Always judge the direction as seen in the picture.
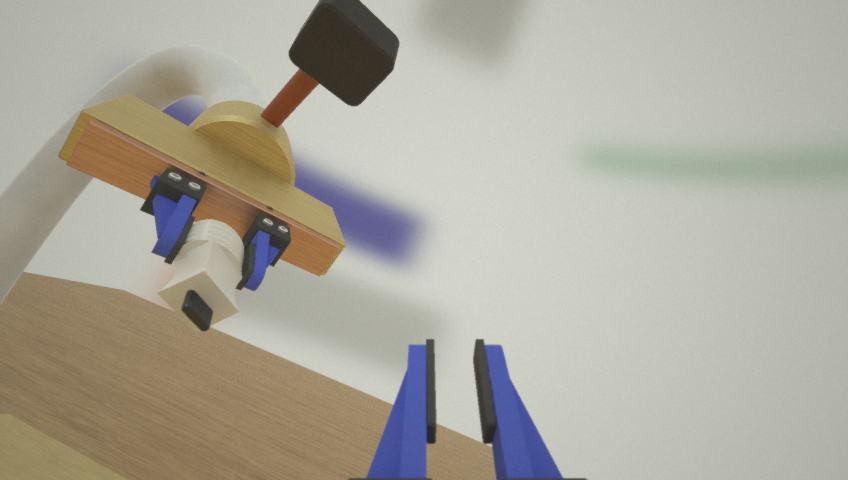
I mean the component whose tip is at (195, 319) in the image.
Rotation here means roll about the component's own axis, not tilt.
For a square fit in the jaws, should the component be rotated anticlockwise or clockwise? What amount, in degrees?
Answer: 32° anticlockwise
